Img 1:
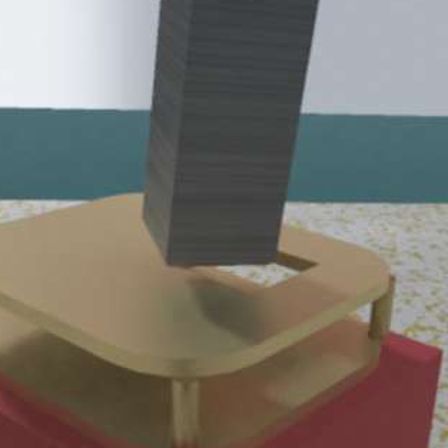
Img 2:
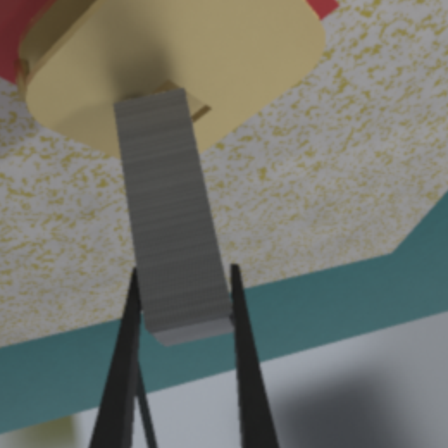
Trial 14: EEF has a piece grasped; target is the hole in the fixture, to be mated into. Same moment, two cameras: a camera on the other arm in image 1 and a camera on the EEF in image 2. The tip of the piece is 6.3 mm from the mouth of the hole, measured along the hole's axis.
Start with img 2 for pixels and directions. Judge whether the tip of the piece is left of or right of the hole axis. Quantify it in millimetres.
Left, 3.5 mm
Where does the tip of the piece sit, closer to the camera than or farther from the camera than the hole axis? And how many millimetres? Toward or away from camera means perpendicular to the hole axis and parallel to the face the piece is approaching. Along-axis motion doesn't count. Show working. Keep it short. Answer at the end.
Img 2: tip at [155, 113], hole at [166, 115]
Img 1: tip at [205, 244], hole at [243, 263]
Let g be the gap along the axis, d the offset away from img 2's camera, and s the offset to the right in img 2
s ≈ -3.5 mm
In img 2 it looks -1.5 mm out along the axis: 0.77 g + 0.64 d + 0.01 s = -1.5
In img 1 it looks -8.2 mm across the axis (right is positive): 0.95 d - 0.33 s = -8.2
Solving: g = 6.3 mm, d = -9.8 mm
So: Closer, 9.8 mm
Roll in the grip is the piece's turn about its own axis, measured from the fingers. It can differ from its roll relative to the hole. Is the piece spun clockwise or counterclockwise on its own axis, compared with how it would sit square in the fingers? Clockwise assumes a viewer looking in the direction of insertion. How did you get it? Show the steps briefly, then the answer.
Across its tip, its midline runs from [125, 120] to [185, 107]
Square in the fingers, that would run from [124, 118] to [185, 108]
So it's rolled about 6° counterclockwise
So: Counterclockwise
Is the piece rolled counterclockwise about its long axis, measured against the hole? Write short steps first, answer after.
Across its tip, its midline runs from [125, 120] to [185, 107]
Matched to the hole, that would run from [133, 128] to [178, 98]
So it's rolled about 31° clockwise
So: No
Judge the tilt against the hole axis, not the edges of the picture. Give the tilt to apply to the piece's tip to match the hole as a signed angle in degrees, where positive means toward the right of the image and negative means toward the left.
-6°
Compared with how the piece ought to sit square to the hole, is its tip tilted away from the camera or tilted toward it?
Toward it
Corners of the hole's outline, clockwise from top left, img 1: [165, 262], [237, 237], [320, 264], [250, 293]
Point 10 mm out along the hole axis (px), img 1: [245, 220]
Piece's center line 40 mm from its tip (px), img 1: [229, 52]
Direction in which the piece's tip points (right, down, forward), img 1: [-0.13, 0.88, 0.45]
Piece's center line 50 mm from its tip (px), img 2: [180, 251]
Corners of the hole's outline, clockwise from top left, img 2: [118, 122], [168, 79], [212, 108], [164, 145]
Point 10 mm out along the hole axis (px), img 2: [173, 136]
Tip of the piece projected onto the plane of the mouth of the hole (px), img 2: [151, 99]
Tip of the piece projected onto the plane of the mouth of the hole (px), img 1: [204, 272]
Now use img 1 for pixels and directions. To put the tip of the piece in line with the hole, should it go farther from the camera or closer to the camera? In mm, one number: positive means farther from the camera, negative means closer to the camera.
6.3
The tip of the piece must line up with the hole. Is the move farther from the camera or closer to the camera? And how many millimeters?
Farther, 6.3 mm
